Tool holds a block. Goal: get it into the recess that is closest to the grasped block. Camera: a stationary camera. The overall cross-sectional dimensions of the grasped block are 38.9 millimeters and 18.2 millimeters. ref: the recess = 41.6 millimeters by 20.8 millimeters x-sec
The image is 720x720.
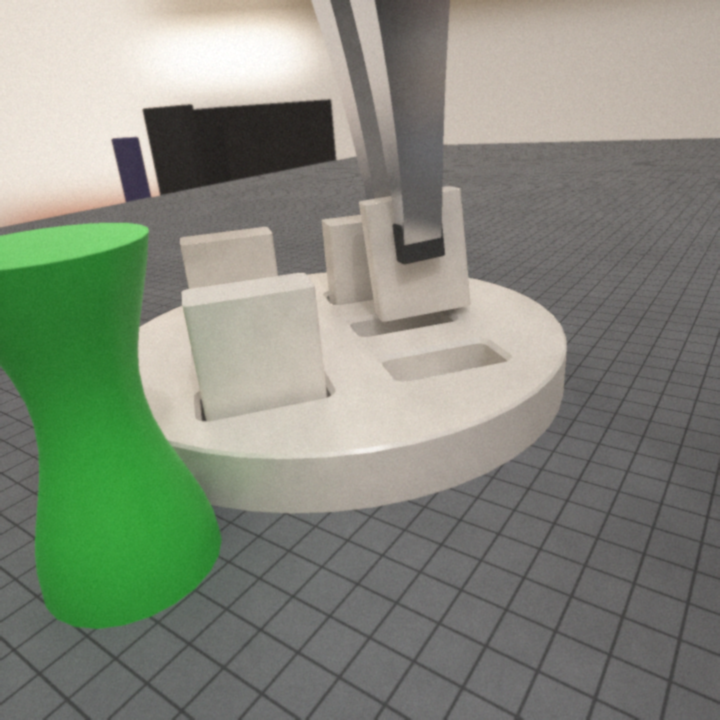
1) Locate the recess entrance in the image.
(401, 319)

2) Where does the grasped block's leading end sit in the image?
(422, 308)

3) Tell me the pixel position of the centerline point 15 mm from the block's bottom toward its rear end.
(418, 274)

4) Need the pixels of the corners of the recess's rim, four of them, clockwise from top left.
(347, 320), (437, 304), (457, 319), (361, 336)

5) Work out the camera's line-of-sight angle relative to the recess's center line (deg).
70°

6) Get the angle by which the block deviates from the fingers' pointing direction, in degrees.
0°

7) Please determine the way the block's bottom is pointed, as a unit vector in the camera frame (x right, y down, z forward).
[0.15, 0.92, 0.36]

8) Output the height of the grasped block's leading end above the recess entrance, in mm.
2.0 mm

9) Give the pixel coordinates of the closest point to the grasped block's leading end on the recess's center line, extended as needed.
(401, 315)

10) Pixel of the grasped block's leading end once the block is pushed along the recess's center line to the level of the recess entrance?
(422, 312)

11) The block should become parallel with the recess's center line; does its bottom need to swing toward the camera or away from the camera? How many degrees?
away, 3°

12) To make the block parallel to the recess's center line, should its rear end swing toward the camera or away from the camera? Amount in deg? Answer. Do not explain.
toward, 3°

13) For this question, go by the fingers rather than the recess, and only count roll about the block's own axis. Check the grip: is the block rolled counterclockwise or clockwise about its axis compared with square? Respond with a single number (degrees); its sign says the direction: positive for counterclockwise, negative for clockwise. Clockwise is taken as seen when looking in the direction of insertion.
-8

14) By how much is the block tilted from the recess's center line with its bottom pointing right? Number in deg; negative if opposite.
5

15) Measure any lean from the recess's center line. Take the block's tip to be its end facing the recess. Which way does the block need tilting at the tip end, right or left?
Left

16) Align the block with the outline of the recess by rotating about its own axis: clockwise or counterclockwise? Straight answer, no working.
counterclockwise

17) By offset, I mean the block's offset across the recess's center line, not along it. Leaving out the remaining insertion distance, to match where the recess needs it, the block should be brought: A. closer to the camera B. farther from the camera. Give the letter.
A
